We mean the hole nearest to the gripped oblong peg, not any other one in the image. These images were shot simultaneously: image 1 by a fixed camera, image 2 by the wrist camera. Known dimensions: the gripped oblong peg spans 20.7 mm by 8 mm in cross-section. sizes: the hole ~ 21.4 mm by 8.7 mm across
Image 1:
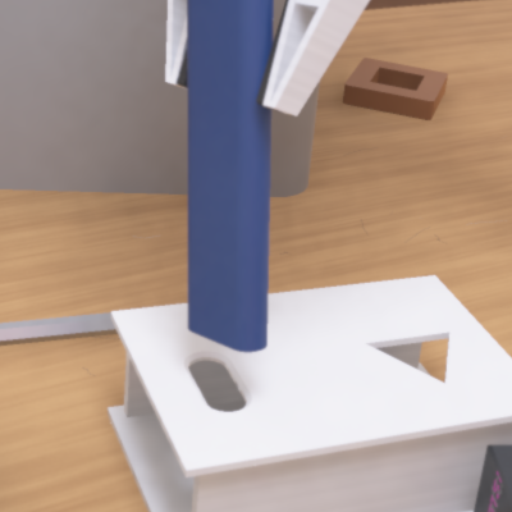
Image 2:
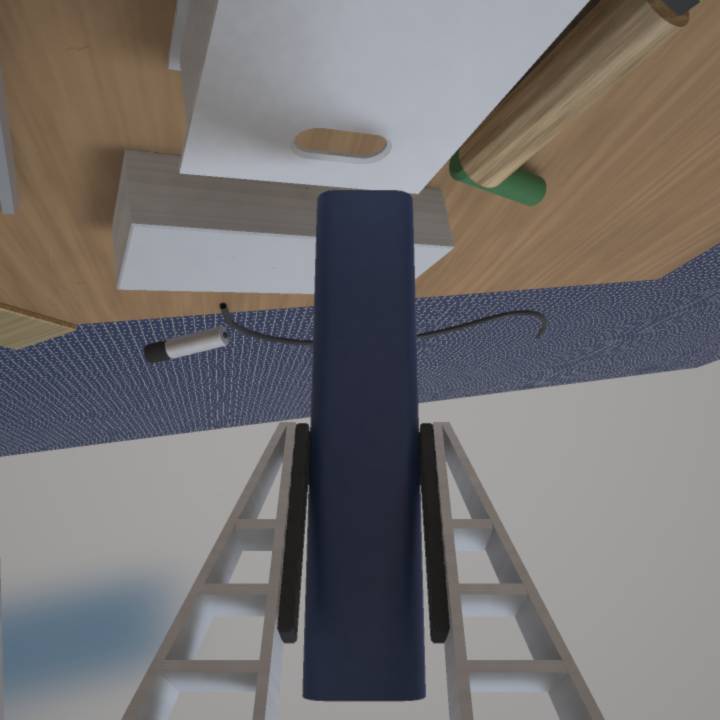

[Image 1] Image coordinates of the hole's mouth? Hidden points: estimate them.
x=217, y=380
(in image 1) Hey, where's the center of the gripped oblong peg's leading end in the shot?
x=227, y=336
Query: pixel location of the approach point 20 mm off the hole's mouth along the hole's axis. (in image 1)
x=223, y=301
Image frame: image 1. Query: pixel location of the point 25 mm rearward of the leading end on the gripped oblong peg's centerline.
x=228, y=222
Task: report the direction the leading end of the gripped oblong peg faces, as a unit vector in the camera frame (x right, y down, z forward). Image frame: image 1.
[-0.04, 0.95, 0.30]
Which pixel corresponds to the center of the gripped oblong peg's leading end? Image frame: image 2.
x=365, y=201
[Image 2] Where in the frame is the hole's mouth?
x=342, y=147
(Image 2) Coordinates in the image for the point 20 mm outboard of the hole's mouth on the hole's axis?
x=357, y=229
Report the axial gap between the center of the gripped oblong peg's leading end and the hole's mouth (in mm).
13.1 mm
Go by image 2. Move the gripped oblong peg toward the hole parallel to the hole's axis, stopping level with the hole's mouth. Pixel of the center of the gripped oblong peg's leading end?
x=355, y=147
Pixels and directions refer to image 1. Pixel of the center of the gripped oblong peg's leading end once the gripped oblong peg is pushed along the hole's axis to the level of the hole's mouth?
x=222, y=388
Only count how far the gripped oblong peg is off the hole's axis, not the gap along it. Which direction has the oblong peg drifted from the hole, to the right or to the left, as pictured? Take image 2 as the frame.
It has drifted to the right.
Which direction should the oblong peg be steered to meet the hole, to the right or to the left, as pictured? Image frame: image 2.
It should be steered to the left.
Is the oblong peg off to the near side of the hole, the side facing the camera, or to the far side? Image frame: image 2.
far
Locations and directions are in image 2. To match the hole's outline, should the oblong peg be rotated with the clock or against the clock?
with
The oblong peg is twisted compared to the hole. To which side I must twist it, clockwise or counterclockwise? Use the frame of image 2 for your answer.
Clockwise
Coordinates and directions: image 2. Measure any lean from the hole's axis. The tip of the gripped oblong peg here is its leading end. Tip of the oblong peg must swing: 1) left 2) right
1
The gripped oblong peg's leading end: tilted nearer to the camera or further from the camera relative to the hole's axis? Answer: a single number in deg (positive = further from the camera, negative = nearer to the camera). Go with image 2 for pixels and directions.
5
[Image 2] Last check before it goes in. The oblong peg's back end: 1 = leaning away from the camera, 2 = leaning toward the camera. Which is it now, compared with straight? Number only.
2
